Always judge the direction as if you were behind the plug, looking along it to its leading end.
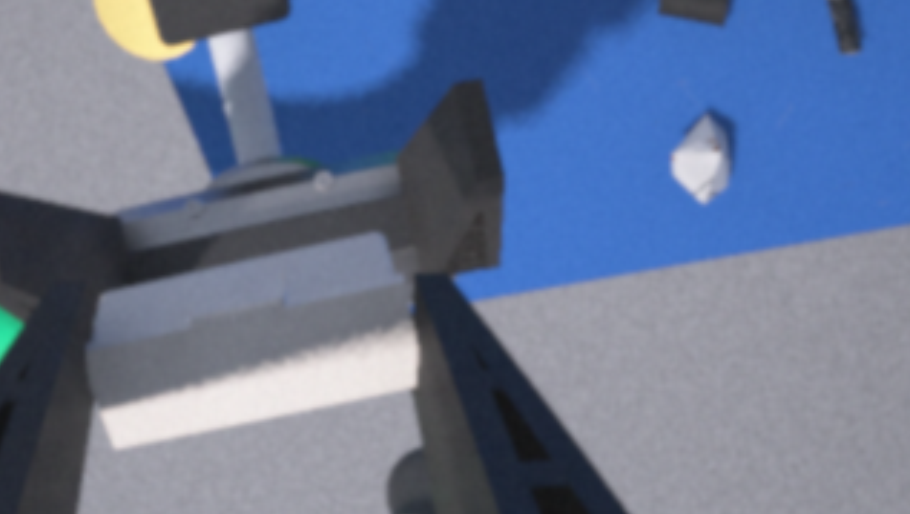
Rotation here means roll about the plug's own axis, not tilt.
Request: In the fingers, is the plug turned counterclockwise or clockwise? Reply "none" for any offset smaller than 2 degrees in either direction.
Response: Counterclockwise
